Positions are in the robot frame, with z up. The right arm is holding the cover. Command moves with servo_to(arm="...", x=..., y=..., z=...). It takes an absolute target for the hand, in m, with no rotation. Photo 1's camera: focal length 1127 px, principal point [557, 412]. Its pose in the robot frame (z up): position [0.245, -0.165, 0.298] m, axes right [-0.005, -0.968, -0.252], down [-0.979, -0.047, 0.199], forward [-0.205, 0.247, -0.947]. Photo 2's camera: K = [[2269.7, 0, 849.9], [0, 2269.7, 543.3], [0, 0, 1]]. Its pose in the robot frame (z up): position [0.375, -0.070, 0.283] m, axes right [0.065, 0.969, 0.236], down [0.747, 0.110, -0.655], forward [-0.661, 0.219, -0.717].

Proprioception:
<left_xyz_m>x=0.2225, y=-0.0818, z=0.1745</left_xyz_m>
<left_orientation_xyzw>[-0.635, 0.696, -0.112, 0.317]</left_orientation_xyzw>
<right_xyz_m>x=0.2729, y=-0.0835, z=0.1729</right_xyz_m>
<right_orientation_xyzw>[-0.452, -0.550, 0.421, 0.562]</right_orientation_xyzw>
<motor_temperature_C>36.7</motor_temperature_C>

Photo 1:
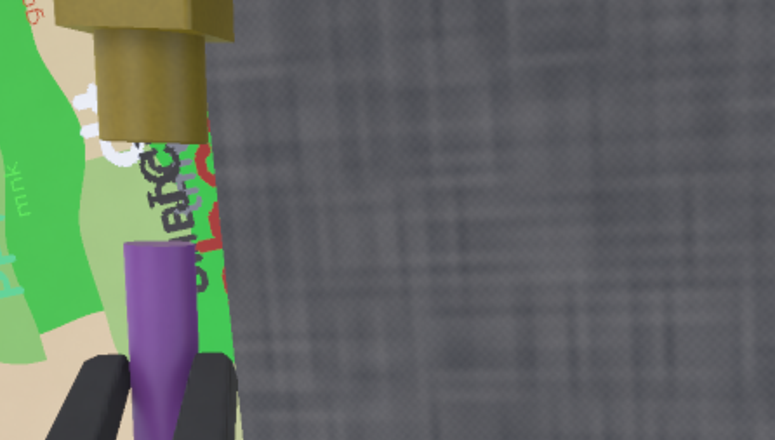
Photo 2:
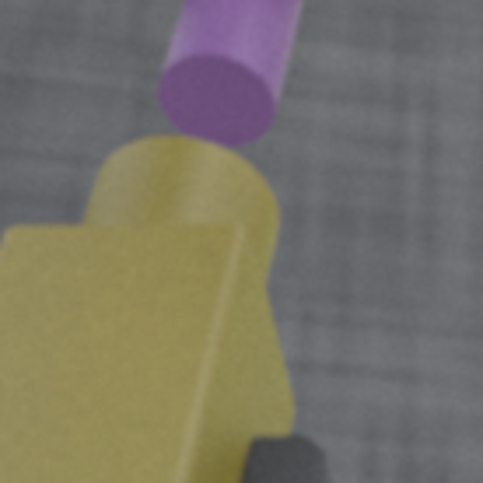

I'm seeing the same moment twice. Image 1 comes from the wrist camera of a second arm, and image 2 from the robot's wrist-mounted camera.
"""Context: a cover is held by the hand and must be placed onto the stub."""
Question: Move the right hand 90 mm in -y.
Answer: servo_to(arm="right", x=0.2729, y=-0.1735, z=0.1729)

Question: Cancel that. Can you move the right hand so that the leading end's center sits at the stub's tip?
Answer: servo_to(arm="right", x=0.2608, y=-0.0830, z=0.1727)
